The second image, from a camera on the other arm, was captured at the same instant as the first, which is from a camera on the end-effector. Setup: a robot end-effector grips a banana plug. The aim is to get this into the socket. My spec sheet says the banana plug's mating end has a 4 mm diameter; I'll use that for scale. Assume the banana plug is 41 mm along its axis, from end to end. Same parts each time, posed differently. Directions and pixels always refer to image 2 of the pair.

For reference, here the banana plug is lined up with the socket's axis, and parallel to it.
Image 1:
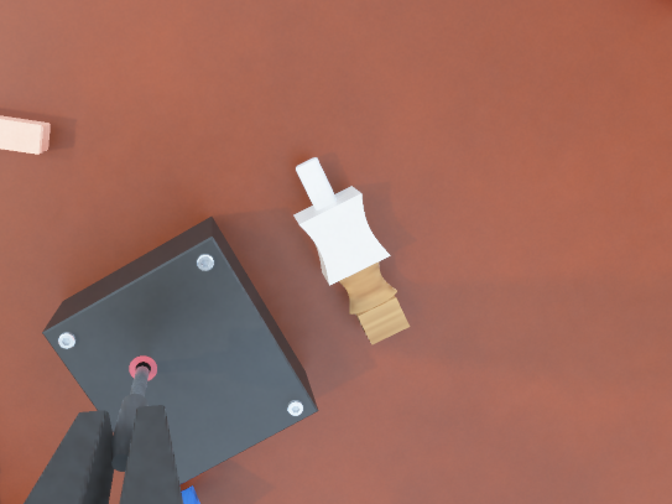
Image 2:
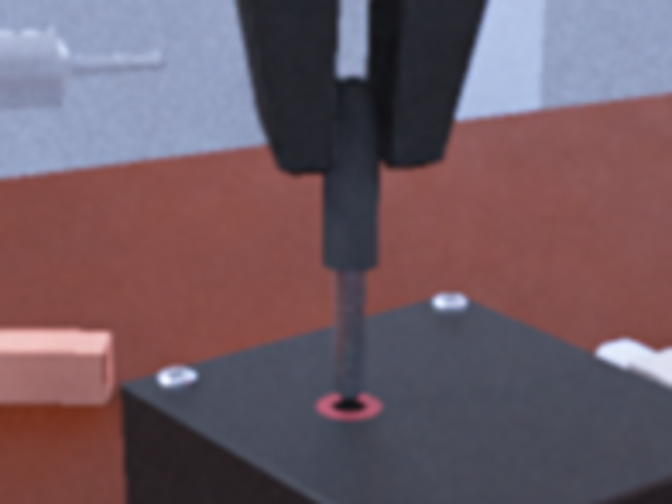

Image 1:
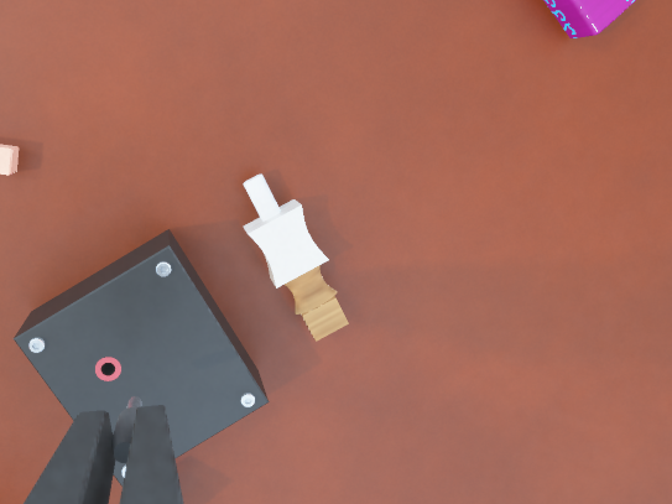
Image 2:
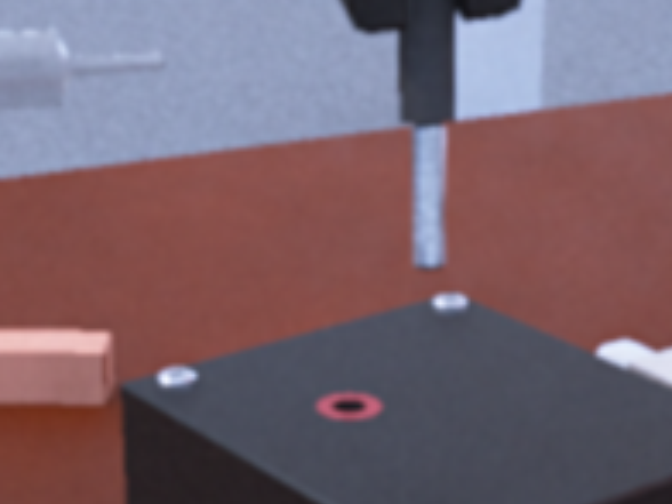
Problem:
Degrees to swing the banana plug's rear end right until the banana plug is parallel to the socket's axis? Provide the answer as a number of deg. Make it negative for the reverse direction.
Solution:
1.9
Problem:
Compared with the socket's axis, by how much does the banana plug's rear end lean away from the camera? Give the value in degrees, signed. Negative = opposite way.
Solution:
14.3

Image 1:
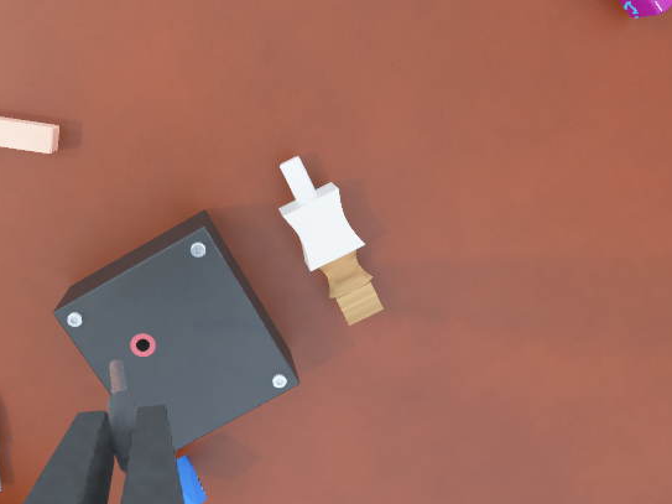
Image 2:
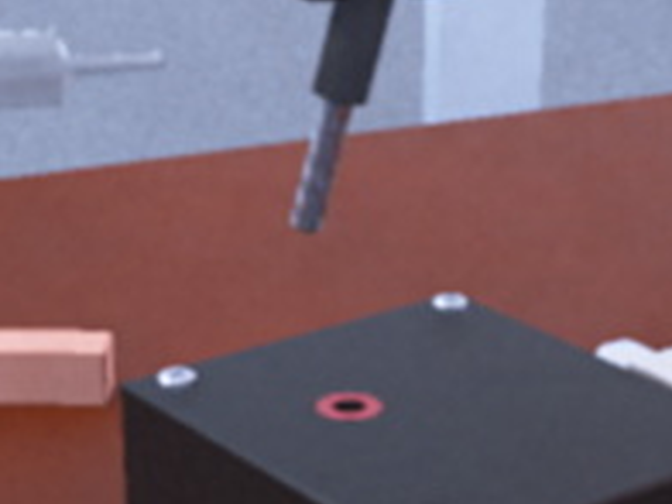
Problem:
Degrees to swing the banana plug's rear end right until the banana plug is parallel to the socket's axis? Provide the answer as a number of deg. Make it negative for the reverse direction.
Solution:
-13.7
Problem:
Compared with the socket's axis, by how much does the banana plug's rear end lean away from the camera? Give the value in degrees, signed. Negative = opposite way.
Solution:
-3.7
